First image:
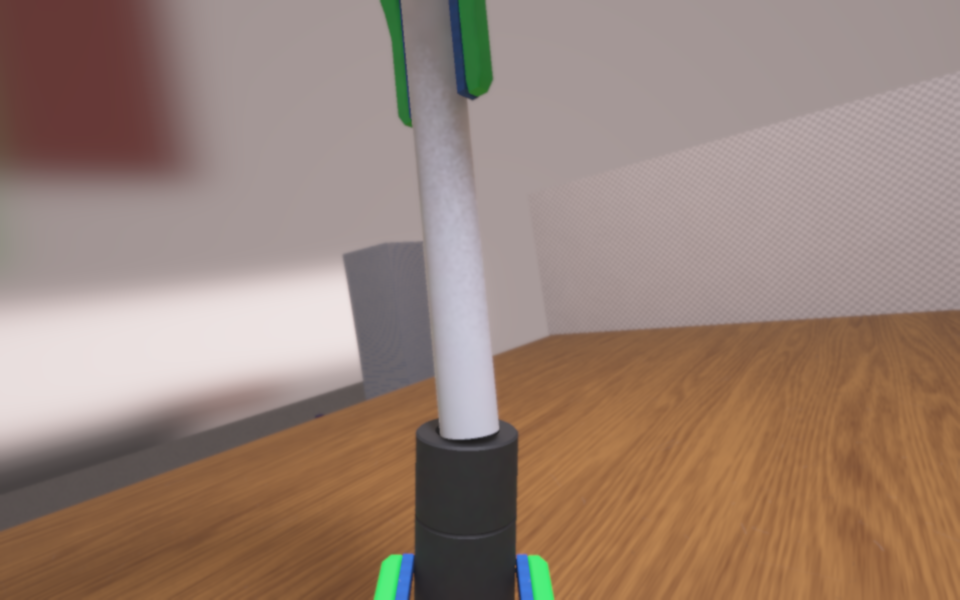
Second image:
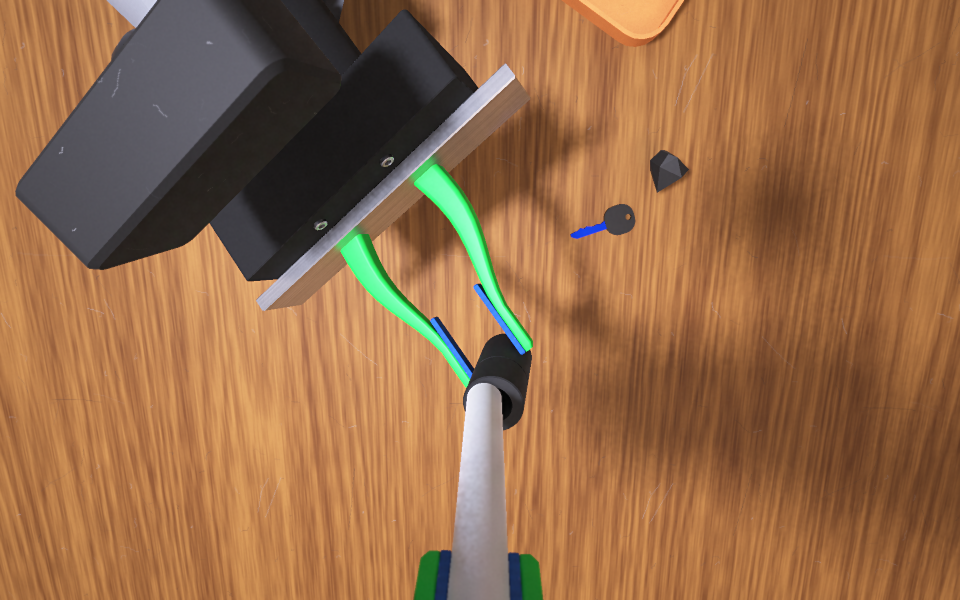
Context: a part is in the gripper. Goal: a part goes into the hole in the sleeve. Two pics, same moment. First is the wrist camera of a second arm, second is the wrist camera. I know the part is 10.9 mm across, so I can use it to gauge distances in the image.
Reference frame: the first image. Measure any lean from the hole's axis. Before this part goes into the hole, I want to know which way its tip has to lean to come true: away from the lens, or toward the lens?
Away from the lens
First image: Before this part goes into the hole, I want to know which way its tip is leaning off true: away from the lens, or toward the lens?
Toward the lens
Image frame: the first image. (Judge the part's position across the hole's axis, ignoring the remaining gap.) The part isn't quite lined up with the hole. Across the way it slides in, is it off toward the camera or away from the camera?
toward
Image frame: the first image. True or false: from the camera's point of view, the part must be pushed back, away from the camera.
True
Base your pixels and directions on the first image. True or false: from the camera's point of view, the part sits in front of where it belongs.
True
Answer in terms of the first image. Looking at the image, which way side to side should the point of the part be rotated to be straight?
Left
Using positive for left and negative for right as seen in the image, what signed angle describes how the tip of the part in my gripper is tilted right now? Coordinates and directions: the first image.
-6°
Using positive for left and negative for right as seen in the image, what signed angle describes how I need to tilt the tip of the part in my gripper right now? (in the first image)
6°
